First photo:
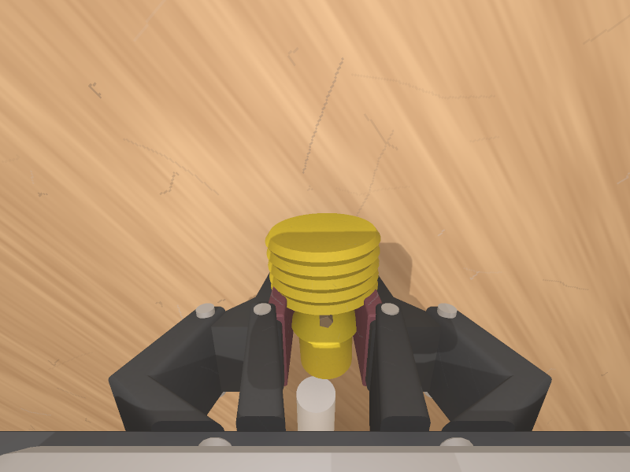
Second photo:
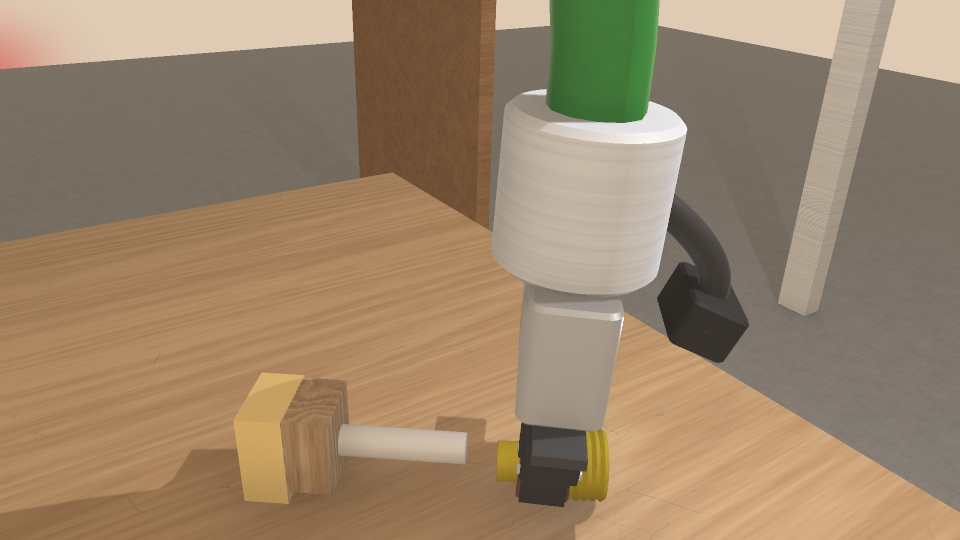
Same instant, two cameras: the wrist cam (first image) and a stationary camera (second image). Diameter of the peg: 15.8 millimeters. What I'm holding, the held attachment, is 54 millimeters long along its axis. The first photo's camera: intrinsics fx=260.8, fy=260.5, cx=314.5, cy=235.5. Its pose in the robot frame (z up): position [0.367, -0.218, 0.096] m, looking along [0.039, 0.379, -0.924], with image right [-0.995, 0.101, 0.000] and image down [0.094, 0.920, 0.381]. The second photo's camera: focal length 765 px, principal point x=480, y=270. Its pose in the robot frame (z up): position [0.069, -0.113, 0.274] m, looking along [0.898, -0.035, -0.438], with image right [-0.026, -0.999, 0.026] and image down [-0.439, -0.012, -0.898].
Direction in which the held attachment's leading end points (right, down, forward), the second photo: [-1.00, -0.04, 0.02]
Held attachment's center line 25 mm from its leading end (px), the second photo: x=547, y=462
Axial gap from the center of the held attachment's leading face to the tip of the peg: 16.1 mm
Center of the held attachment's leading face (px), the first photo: x=326, y=357
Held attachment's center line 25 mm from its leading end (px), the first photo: x=324, y=304
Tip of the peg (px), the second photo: x=466, y=448
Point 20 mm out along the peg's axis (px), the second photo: x=505, y=451
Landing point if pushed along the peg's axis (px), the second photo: x=465, y=458

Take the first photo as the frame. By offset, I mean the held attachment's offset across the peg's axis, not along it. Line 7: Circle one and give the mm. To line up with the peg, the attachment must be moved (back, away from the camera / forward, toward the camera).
Forward, toward the camera, 3.2 mm

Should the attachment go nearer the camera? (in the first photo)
Yes
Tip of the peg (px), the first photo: x=315, y=393
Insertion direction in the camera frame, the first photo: [0.00, 0.92, 0.38]
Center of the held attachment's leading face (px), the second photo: x=497, y=460
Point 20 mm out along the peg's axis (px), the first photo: x=316, y=355

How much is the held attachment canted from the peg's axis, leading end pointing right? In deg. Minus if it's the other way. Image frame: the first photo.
2
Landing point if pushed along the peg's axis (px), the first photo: x=325, y=386

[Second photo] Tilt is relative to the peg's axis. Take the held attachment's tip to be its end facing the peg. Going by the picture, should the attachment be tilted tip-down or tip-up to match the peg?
tip-up

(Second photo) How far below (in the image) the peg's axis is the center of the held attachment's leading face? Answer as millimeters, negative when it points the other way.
4.9

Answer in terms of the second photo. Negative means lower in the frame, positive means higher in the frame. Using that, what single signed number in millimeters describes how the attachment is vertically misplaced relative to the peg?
-4.9 mm

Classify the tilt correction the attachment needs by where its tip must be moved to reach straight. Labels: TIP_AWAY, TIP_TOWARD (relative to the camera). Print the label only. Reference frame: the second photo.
TIP_AWAY

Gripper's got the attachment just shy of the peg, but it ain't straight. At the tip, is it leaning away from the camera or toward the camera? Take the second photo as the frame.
Toward
